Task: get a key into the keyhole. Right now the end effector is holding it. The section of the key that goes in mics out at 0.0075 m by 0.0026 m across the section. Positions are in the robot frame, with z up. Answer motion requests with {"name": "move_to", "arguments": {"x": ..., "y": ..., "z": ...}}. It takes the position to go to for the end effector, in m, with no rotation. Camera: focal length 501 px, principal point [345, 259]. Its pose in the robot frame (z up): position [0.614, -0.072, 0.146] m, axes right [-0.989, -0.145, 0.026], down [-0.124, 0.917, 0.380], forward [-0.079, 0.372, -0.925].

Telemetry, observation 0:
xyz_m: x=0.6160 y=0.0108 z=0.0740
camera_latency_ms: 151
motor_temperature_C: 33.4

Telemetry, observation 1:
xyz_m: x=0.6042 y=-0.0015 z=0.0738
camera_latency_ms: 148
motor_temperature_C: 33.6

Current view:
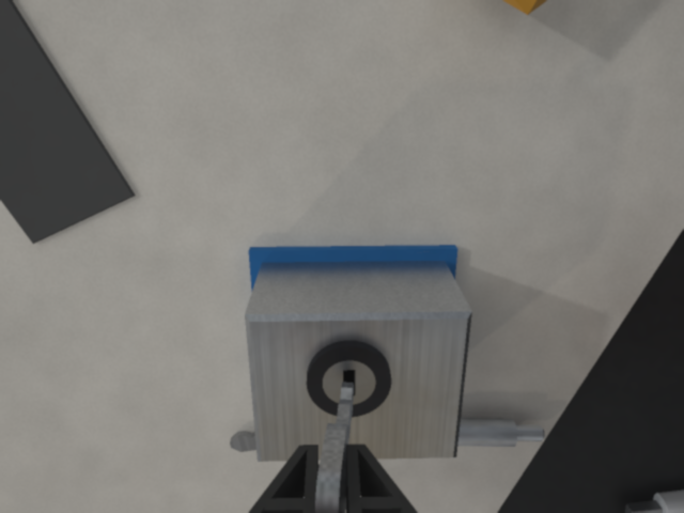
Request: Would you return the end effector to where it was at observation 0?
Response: {"name": "move_to", "arguments": {"x": 0.6160, "y": 0.0108, "z": 0.0740}}

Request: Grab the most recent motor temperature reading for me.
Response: 33.6 C

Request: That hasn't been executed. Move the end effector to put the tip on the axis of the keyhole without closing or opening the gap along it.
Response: {"name": "move_to", "arguments": {"x": 0.6038, "y": -0.0009, "z": 0.0738}}
